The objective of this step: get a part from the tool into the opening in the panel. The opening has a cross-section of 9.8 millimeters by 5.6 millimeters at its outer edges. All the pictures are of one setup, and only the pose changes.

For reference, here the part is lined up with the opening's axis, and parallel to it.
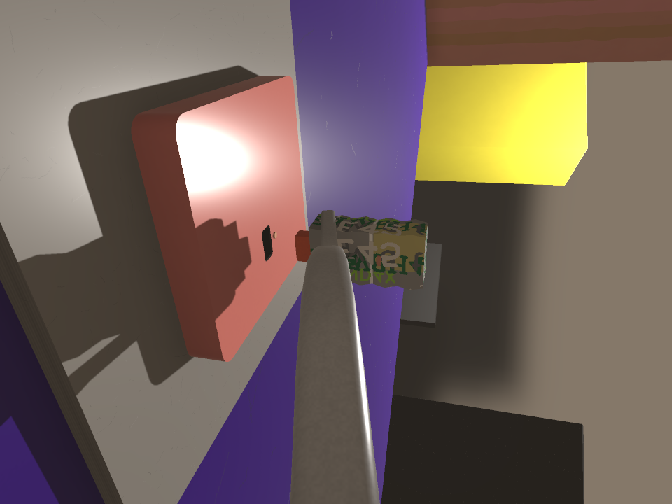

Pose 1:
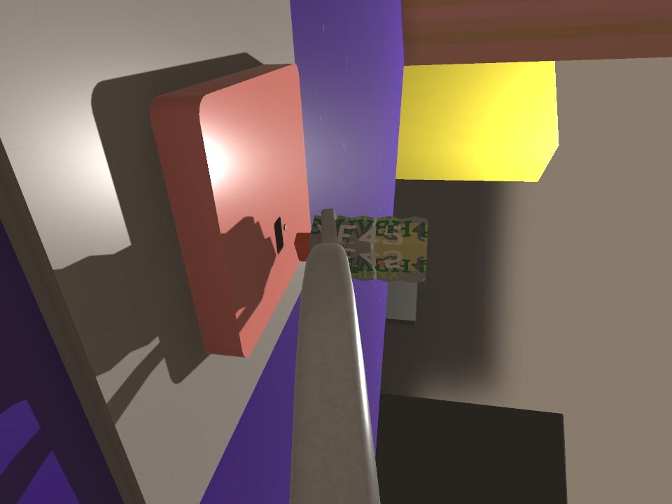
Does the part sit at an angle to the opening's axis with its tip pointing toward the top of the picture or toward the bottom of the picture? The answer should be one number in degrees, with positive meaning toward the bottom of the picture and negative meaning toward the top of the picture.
+1

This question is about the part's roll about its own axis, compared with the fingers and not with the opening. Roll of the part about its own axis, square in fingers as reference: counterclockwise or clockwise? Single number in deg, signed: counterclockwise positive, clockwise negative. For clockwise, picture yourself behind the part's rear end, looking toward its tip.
+22

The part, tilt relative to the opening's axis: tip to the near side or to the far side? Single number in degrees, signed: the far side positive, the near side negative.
0

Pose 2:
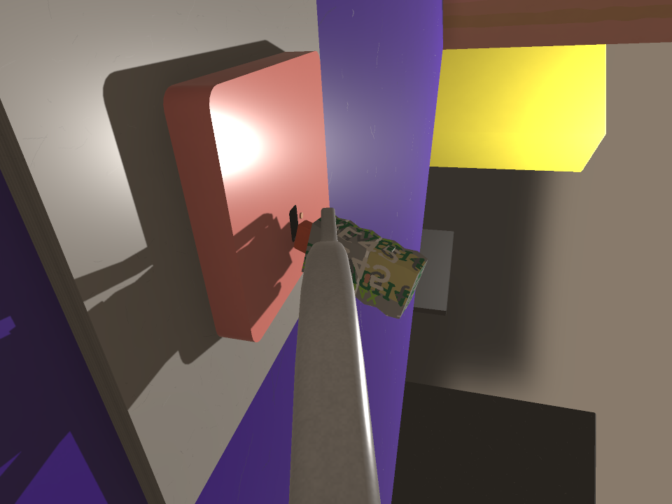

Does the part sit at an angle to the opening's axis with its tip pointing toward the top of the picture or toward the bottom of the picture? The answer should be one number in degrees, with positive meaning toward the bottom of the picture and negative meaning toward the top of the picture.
-20

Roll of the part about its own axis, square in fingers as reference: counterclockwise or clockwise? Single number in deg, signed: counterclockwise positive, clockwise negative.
-2

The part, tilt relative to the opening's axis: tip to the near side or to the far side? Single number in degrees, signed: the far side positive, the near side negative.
+3
